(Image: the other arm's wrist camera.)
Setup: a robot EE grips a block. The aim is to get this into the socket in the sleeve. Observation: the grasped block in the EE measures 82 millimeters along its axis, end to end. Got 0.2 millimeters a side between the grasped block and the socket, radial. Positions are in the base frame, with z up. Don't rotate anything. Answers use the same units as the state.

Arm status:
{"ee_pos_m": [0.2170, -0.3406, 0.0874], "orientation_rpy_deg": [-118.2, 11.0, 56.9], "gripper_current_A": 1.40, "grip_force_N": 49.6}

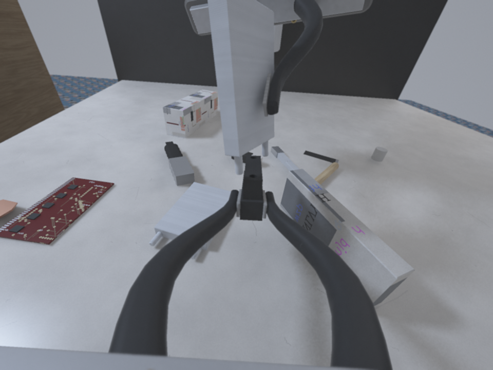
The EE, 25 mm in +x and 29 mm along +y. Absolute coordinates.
[0.2420, -0.3116, 0.0874]
